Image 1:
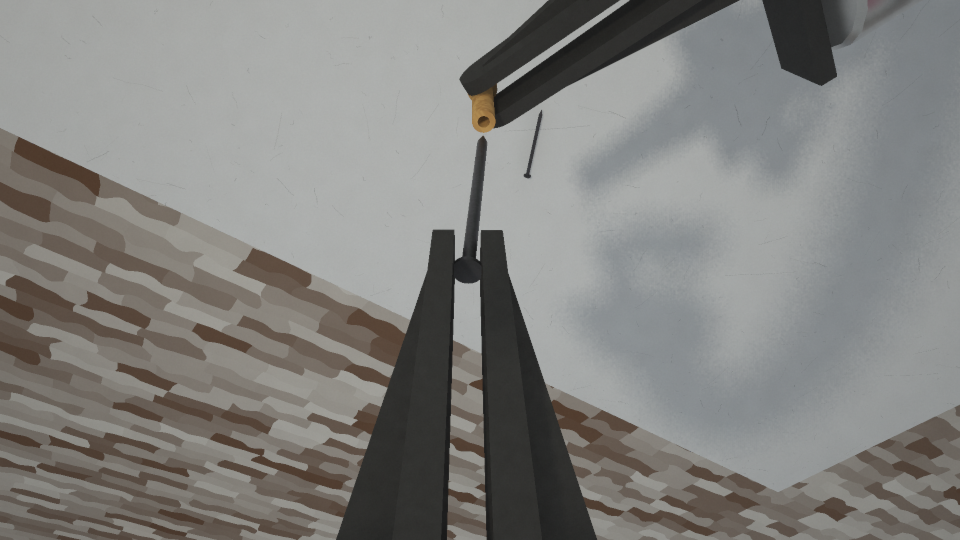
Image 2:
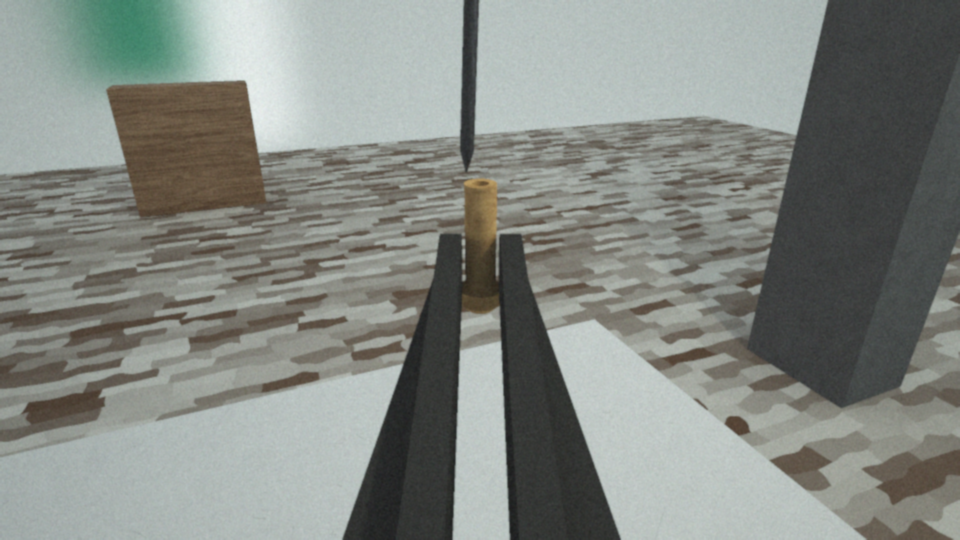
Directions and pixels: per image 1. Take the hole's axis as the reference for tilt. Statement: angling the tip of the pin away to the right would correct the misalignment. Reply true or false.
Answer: false
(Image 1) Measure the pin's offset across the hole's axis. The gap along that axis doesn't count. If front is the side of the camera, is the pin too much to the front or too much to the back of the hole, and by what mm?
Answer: Too much to the back, 3.6 mm.
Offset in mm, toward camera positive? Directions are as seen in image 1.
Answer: -3.6 mm
